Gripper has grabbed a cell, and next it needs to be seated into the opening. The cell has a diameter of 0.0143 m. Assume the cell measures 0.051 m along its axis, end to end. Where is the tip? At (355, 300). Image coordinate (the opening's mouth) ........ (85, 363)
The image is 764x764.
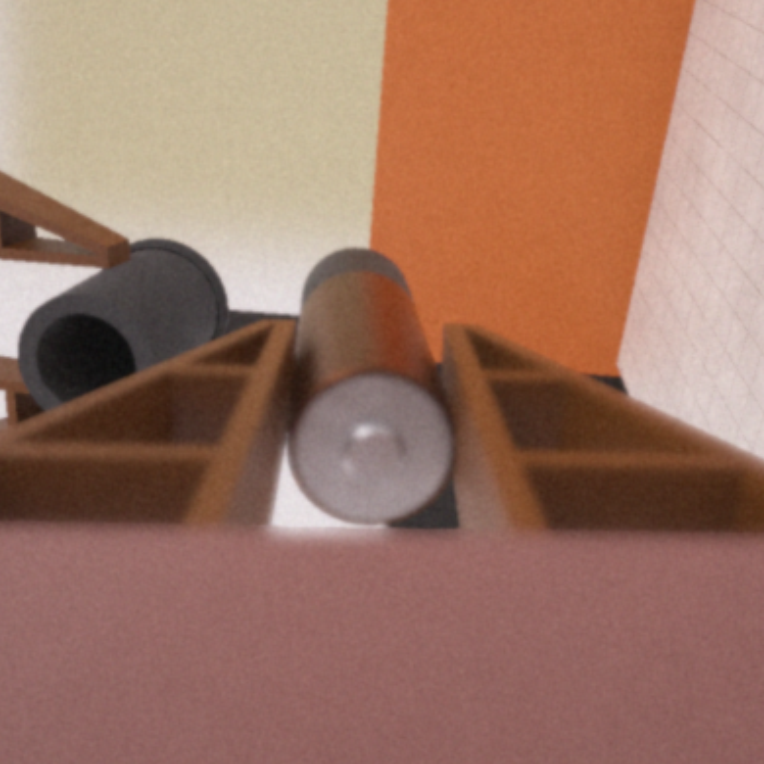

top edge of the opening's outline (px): (80, 313)
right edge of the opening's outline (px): (135, 366)
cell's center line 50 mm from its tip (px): (373, 450)
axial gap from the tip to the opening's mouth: 1.3 mm
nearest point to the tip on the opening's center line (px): (81, 366)
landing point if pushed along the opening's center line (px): (357, 297)
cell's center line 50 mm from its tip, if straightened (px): (262, 454)
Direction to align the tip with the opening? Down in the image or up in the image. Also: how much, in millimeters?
down, 10.9 mm
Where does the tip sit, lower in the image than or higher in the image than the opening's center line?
higher
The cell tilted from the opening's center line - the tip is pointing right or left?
left
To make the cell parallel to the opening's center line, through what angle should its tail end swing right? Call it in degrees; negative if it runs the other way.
-11
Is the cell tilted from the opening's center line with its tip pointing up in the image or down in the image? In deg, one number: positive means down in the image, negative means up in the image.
1
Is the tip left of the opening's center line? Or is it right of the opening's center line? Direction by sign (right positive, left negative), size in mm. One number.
38.8
